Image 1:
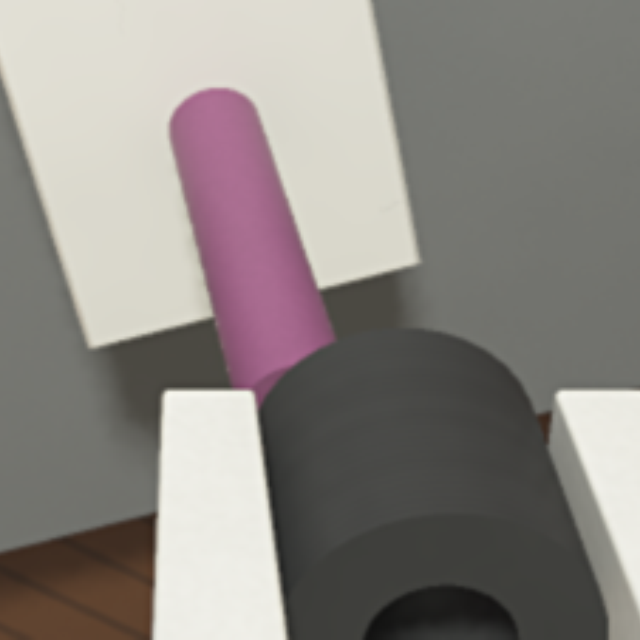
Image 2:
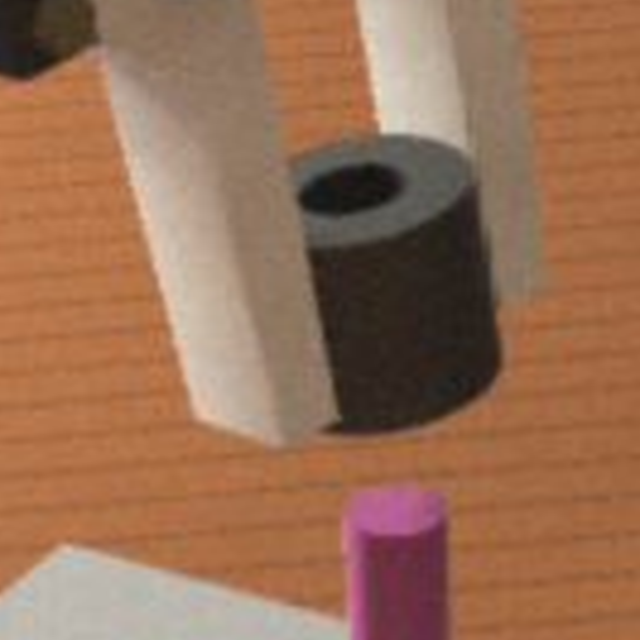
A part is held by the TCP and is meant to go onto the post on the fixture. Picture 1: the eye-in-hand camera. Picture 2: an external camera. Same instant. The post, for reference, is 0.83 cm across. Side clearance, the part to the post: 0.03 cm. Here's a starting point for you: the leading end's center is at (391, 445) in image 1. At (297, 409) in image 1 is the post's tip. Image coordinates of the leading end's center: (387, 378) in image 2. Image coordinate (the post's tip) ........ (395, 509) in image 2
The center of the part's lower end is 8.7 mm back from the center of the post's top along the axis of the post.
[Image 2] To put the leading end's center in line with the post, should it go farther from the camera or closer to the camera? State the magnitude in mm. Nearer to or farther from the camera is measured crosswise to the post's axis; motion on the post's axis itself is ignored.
6.1 mm closer
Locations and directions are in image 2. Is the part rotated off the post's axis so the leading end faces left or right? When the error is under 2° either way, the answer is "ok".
right
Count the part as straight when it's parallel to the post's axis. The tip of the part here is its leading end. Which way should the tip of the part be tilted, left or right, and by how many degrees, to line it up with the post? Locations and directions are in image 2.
Left, 8 degrees
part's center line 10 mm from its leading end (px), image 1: (418, 555)
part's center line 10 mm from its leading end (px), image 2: (367, 269)
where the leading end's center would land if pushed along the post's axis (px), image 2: (390, 472)
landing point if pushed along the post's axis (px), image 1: (359, 355)
